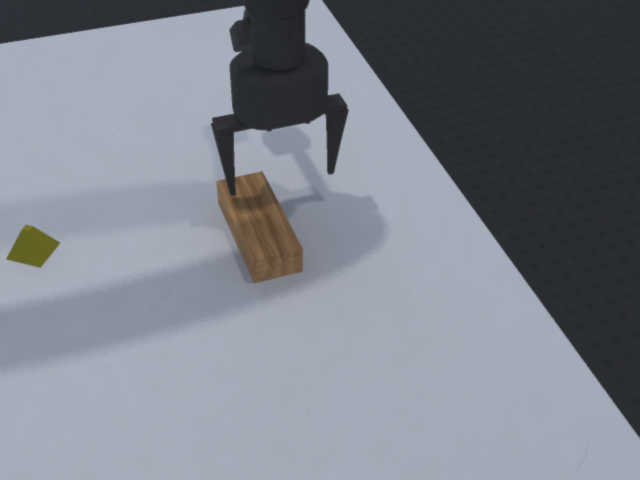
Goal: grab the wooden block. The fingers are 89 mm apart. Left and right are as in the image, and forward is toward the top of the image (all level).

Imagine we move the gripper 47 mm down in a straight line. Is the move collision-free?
No
